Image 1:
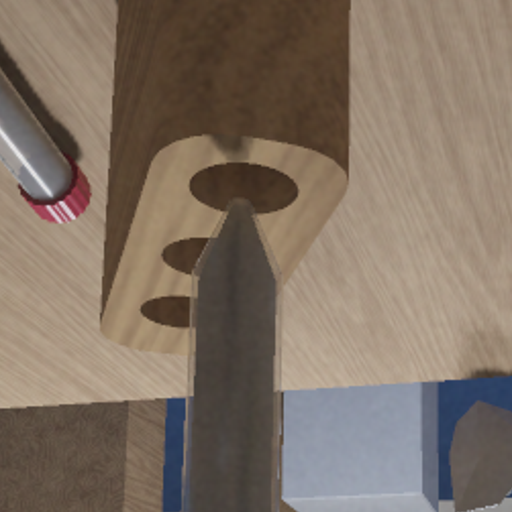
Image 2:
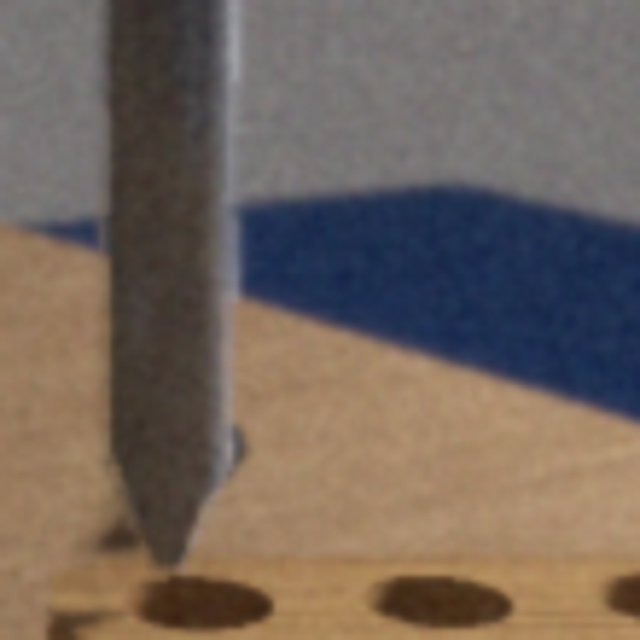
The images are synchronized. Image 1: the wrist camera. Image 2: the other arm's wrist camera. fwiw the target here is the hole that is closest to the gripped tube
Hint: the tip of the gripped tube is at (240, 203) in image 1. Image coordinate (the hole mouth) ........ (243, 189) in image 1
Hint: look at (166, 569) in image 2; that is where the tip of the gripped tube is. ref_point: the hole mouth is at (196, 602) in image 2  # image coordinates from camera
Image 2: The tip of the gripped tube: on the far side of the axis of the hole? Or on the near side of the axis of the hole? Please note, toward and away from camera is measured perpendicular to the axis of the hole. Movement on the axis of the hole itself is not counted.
near side
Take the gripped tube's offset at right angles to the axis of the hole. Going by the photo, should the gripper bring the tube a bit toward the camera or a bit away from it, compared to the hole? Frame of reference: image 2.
A bit away from the camera, 1.5 mm.
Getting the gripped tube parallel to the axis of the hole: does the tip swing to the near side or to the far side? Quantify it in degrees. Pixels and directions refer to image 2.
near side, 1°
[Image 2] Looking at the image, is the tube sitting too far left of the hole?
Yes
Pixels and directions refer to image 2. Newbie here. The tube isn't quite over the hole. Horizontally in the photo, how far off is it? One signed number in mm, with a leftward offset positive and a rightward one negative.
+2.9 mm
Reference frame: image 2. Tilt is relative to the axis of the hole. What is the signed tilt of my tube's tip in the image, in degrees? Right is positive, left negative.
2°
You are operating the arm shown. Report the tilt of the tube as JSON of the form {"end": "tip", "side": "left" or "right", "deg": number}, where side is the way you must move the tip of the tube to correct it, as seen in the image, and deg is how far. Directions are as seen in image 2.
{"end": "tip", "side": "left", "deg": 2}
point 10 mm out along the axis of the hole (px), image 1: (242, 256)
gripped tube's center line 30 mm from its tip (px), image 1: (233, 412)
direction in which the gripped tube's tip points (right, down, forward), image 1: [0.00, -0.97, 0.25]
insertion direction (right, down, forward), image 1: [0.00, -0.98, 0.22]
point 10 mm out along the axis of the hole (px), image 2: (200, 503)
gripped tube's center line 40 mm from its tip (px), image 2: (167, 145)
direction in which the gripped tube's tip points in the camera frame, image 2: [-0.02, 0.93, 0.37]
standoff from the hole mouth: 3.8 mm
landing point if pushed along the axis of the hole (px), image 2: (165, 607)
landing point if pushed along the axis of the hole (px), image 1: (241, 178)
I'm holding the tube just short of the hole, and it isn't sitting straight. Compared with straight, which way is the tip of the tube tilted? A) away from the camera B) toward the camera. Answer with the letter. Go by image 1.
A
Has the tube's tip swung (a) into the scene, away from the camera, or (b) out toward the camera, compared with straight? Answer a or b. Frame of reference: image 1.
a
